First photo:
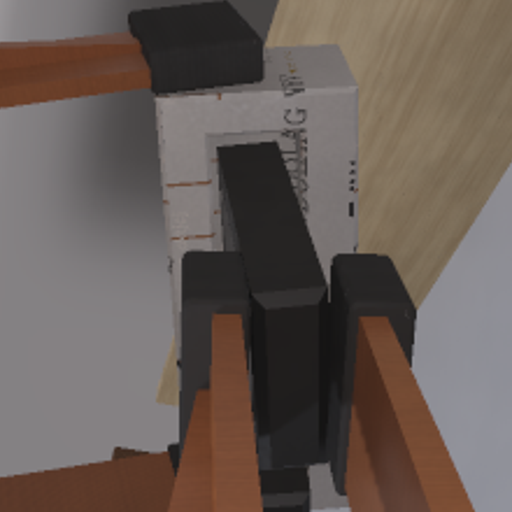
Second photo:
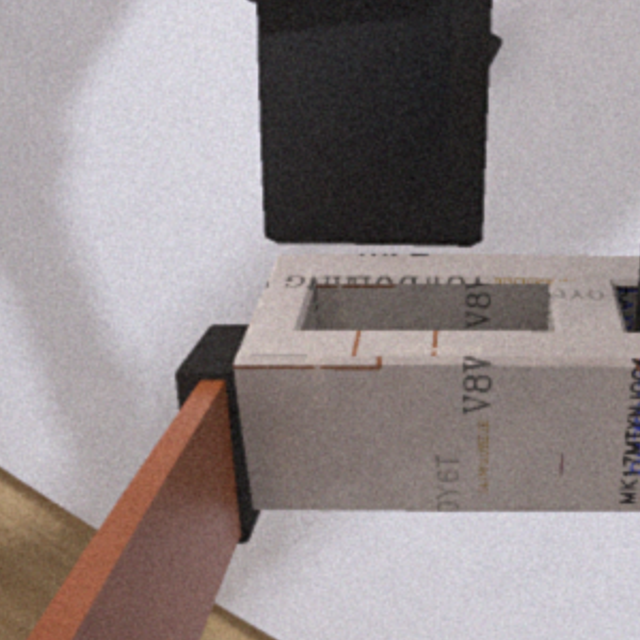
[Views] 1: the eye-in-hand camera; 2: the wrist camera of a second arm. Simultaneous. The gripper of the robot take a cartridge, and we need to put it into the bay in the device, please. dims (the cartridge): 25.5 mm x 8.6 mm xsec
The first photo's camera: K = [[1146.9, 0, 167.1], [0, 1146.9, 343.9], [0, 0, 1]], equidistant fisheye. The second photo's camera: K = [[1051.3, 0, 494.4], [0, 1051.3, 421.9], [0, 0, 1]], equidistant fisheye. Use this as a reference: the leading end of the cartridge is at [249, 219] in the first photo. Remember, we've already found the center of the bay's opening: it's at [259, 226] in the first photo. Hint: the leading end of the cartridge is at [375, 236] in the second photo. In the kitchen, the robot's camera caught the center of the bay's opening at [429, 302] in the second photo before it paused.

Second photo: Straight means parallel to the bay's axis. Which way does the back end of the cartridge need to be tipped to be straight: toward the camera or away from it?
The back end needs to be tipped toward the camera.
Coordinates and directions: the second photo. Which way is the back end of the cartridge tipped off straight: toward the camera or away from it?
The back end is tipped away from the camera.
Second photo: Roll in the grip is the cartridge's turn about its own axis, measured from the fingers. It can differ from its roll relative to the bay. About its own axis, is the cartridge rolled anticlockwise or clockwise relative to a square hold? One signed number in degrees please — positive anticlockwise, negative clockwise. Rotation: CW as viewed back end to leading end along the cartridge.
+5
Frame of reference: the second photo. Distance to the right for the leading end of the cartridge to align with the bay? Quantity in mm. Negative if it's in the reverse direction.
+6.3
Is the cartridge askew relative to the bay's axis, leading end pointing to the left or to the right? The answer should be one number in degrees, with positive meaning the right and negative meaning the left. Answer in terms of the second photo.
-2
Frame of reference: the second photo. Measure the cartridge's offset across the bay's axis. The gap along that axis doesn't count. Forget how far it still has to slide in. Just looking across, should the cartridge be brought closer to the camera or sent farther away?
farther away
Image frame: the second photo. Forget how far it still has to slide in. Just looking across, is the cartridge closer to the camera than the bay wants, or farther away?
closer
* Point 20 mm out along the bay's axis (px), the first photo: [270, 290]
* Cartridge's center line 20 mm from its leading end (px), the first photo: [268, 290]
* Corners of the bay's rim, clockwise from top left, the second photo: [315, 278], [549, 279], [555, 328], [299, 327]
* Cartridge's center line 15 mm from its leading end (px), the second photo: [375, 114]
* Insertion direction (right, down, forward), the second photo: [-0.01, 0.84, 0.54]
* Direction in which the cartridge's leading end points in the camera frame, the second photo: [-0.04, 0.86, 0.50]
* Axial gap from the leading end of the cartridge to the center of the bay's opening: 9.7 mm
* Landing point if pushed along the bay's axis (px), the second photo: [378, 308]
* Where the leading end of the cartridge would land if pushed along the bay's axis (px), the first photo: [245, 191]
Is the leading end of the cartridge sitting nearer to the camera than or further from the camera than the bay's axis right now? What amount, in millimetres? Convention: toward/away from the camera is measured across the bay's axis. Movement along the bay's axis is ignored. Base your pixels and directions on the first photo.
6.4 mm nearer
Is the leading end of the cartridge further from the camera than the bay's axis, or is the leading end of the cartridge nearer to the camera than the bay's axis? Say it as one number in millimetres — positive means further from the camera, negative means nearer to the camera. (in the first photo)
-6.4
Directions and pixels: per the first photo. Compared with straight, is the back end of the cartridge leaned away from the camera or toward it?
Away from the camera
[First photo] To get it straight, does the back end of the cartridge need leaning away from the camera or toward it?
Toward the camera
